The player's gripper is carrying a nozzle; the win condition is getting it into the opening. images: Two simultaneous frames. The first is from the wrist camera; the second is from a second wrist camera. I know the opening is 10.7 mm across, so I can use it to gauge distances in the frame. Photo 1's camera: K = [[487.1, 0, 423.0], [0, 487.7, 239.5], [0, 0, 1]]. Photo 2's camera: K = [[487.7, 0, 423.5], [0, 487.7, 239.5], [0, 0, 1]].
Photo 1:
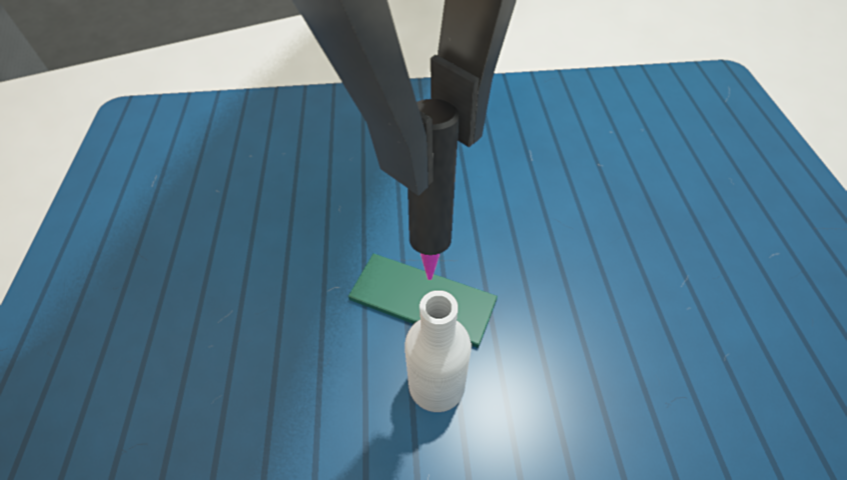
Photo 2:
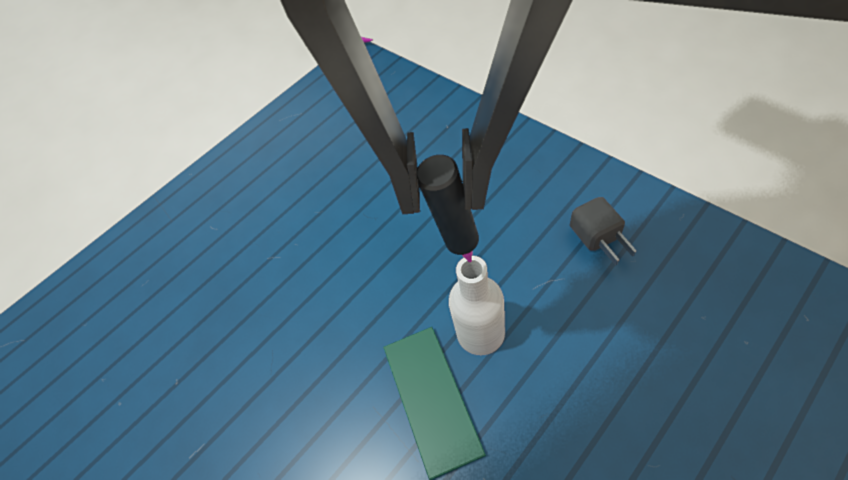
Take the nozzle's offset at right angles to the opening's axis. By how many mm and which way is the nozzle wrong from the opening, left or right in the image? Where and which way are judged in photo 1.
3.5 mm left

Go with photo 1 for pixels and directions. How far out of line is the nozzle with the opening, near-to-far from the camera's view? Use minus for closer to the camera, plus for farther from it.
+2.9 mm

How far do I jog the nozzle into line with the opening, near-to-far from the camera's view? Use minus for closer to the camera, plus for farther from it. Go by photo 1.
-2.9 mm

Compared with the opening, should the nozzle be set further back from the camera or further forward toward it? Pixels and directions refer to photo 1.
Further forward

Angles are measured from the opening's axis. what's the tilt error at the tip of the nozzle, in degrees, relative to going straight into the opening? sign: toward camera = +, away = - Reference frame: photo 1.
+6°
